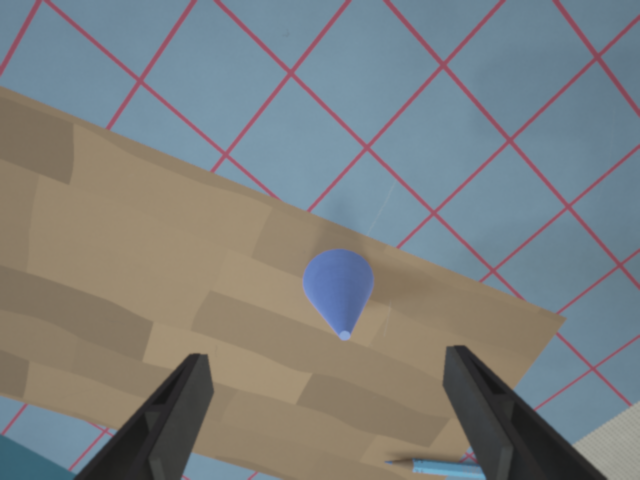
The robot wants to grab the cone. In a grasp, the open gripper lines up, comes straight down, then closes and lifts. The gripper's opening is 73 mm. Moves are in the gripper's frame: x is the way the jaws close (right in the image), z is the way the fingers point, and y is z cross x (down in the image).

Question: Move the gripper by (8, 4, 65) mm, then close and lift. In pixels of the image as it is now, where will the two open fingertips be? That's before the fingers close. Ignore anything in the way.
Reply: (266, 288) and (413, 283)

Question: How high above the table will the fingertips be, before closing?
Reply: 37 mm

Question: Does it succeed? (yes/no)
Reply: no

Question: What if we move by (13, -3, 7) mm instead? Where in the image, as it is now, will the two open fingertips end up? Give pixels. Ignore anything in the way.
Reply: (256, 349) and (478, 342)

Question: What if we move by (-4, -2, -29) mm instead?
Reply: (158, 452) and (468, 443)

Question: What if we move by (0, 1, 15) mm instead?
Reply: (224, 344) and (428, 338)

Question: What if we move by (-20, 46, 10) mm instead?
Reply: (184, 454) and (372, 448)

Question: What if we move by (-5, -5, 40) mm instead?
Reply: (226, 296) and (401, 290)

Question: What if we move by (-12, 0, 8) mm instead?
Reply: (183, 357) and (399, 350)
